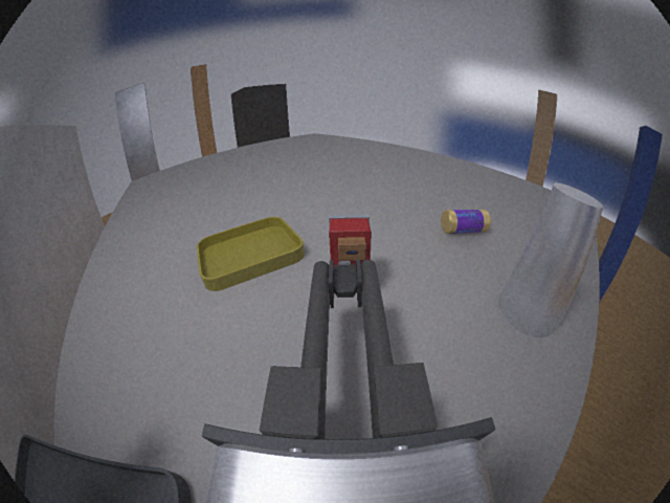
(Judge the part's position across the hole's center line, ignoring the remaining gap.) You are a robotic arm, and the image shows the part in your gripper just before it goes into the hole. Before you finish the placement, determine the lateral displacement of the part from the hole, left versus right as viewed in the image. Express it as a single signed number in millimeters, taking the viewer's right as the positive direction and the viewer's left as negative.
-6 mm
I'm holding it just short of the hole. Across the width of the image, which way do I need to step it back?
To the right.
